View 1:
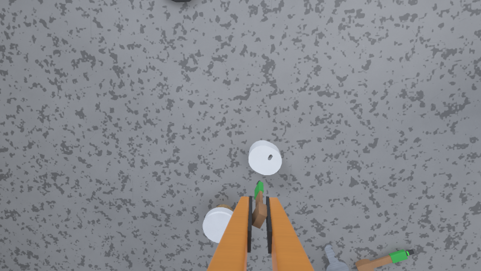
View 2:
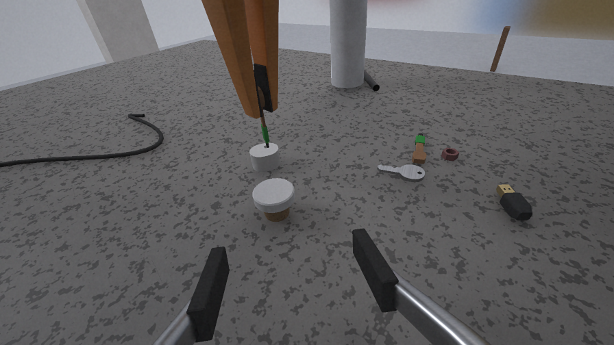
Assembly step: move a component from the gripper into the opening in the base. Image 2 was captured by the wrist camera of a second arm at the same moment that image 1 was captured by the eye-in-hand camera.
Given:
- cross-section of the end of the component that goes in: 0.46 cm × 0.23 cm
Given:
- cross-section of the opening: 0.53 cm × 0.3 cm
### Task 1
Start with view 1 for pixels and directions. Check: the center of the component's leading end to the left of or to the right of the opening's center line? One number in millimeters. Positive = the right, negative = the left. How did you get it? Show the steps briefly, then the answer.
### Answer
Tip at (258, 182), opening at (270, 157)
Gap along the axis ≈ 11.6 mm
Pushed straight in, it lands at (258, 177)
Its miss has a component of 13.4 px to the left
Scale that way ≈ 1.19 px/mm
Offset = 13.4 / 1.19 = 11.3 mm
So: -11.3
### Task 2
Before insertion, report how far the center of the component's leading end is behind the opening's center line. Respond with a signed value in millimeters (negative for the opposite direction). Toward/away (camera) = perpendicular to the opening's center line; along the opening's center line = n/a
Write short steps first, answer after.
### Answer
View 1: tip at (258, 182), opening at (270, 157)
View 2: tip at (267, 146), opening at (265, 146)
Let g be the gap along the axis, d the offset away from view 1's camera, and s the offset to the right in view 1
s ≈ -11.3 mm
In view 1 it looks 18.4 mm out along the axis: 0.32 g + 0.94 d + 0.08 s = 18.4
In view 2 it looks -0.1 mm out along the axis: 0.86 g - 0.39 d + 0.32 s = -0.1
Solving: g = 11.6 mm, d = 16.6 mm
So: 16.6
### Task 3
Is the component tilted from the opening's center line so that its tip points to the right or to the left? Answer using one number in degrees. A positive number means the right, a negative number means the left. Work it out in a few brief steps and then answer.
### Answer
Tip at (258, 182)
50 mm back along its center line: (259, 217)
If it were straight, that would be at (259, 217)
The difference has a component of 0.5 px to the left
At about 1.65 px/mm, that's 0.5 / 1.65 = 0.3 mm
Its tail end leans asin(0.3 / 50) = 0° that way
So: 0
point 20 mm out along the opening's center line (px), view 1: (271, 165)
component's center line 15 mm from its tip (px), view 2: (265, 132)
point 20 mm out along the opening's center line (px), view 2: (262, 128)
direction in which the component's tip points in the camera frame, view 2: [0.07, 0.80, 0.60]
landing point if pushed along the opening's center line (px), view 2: (269, 157)
